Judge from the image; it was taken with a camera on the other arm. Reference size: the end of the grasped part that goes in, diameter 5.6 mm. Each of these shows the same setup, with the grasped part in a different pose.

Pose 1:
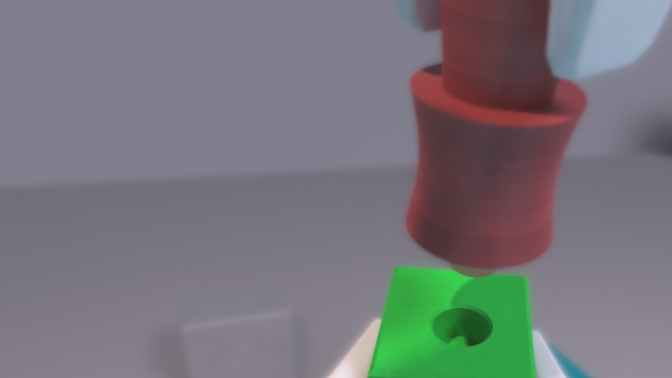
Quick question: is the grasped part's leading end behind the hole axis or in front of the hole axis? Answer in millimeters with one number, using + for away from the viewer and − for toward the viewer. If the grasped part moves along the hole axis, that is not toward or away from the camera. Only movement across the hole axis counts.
1.5
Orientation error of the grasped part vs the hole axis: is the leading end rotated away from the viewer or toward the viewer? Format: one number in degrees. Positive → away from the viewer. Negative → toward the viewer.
2
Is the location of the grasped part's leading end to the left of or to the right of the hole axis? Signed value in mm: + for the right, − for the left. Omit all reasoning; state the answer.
0.8

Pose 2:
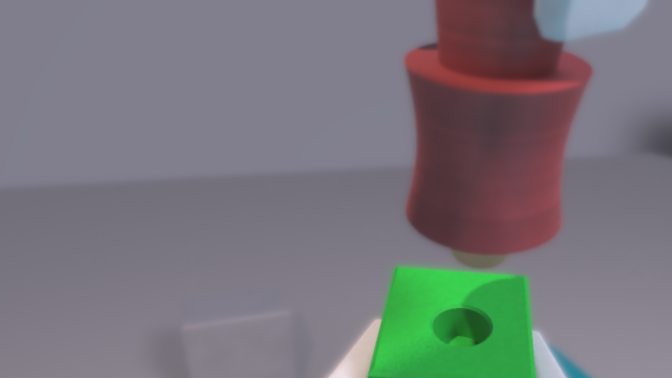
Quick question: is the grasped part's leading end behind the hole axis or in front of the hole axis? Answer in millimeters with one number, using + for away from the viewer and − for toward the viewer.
-0.2
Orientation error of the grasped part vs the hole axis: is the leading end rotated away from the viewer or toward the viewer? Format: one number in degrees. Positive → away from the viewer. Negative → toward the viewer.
0
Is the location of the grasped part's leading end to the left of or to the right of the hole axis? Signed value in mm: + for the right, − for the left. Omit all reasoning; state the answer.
1.2
